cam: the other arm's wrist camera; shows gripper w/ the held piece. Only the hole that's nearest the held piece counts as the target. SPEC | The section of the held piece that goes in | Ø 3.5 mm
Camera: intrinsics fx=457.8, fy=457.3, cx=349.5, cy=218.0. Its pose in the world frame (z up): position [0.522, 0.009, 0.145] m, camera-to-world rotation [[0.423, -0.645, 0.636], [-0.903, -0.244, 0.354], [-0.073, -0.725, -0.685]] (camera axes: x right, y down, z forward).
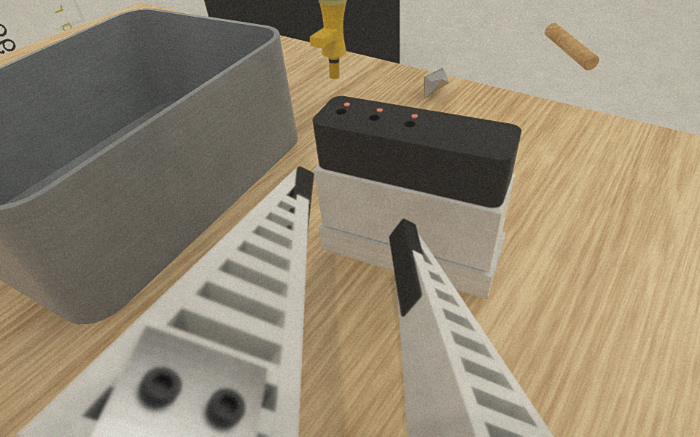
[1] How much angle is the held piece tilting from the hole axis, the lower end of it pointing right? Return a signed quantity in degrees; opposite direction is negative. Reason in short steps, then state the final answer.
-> Lower end at (334, 77)
20 mm back along its center line: (333, 14)
If it were straight, that would be at (328, 16)
The difference has a component of 5.0 px right
At about 3.25 px/mm, that's 5.0 / 3.25 = 1.5 mm
Its top leans asin(1.5 / 20) = 4° that way, so its lower end points left
Answer: -4

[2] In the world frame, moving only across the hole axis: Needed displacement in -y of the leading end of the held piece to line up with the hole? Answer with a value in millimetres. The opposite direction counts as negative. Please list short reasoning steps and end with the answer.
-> Move right ≈ 1.1 mm, along [0.49, -0.87, 0.00]
Move away from the camera ≈ -3.3 mm, along [0.87, 0.49, 0.00]
y: 1.1 × -0.87 + -3.3 × 0.49 = -2.6 mm
Answer: 2.6

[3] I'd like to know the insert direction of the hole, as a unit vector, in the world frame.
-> [0.00, 0.00, -1.00]

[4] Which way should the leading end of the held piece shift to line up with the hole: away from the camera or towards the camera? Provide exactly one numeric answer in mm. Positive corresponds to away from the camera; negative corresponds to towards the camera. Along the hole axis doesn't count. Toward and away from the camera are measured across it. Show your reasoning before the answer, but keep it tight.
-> Lower end at (334, 77), hole at (341, 111)
Gap along the axis ≈ 11.4 mm
Pushed straight in, it lands at (337, 107)
Its miss has a component of 4.8 px away from the camera
Scale that way ≈ 1.45 px/mm
Offset = 4.8 / 1.45 = 3.3 mm
Answer: -3.3

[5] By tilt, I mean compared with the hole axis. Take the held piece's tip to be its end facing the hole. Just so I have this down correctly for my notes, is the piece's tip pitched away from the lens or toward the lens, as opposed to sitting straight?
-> Toward

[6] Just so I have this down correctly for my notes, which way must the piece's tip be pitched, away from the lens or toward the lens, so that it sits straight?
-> Away

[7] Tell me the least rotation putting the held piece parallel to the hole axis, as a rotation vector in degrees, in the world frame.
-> [-3, -4, 0]

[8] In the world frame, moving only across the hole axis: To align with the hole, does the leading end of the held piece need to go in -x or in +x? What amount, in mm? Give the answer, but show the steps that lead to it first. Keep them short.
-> Move right ≈ 1.1 mm, along [0.49, -0.87, 0.00]
Move away from the camera ≈ -3.3 mm, along [0.87, 0.49, 0.00]
x: 1.1 × 0.49 + -3.3 × 0.87 = -2.3 mm
Answer: -x, 2.3 mm

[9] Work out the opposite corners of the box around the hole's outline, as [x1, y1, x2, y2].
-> [335, 108, 346, 114]

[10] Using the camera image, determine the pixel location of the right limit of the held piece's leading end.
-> (339, 76)

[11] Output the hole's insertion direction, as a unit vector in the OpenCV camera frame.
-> [0.07, 0.72, 0.69]

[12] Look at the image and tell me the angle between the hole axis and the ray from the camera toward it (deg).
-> 60°

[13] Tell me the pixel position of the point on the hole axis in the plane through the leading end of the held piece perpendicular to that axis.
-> (338, 81)

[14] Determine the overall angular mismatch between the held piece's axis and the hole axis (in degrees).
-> 5°
